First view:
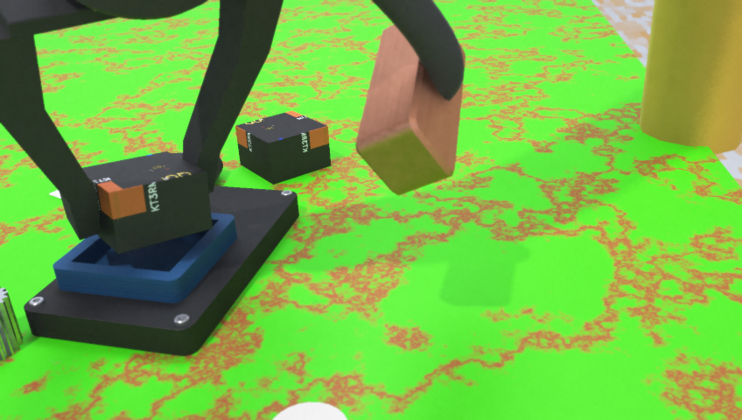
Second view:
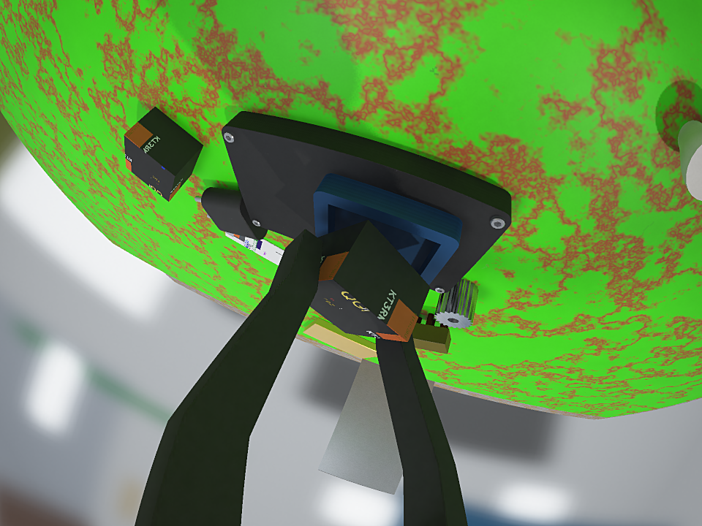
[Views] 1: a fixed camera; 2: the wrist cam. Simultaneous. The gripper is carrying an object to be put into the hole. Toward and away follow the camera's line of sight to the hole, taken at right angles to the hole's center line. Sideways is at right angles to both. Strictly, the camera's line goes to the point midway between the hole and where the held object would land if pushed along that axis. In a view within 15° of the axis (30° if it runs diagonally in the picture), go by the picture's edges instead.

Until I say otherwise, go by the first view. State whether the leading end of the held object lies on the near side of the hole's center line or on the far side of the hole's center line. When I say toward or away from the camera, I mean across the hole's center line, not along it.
Far side
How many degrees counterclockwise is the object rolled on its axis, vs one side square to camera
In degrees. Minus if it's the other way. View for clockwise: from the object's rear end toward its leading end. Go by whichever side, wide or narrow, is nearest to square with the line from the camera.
19
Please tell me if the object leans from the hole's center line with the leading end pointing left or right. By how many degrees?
3° left
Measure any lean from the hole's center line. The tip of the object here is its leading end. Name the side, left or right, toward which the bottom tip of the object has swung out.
left
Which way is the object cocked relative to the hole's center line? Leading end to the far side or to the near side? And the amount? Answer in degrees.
5° to the near side
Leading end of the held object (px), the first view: (148, 226)
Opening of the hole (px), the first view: (148, 239)
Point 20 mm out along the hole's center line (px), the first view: (139, 199)
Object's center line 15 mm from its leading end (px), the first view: (144, 195)
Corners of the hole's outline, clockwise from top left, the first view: (70, 261), (130, 212), (219, 219), (169, 271)
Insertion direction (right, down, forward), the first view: [0.05, 0.89, 0.45]
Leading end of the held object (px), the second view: (368, 261)
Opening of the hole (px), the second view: (375, 253)
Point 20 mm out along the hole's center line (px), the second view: (360, 291)
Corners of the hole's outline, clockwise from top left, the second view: (328, 204), (441, 244), (410, 290), (327, 259)
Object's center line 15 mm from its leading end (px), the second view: (353, 289)
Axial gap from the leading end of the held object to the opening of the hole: 6 mm
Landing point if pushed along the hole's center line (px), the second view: (372, 251)
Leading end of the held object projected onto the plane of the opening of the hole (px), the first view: (151, 238)
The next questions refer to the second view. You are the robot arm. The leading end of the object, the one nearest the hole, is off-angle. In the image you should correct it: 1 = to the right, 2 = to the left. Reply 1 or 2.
2
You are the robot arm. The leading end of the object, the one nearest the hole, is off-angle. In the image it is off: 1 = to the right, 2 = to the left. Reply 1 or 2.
1
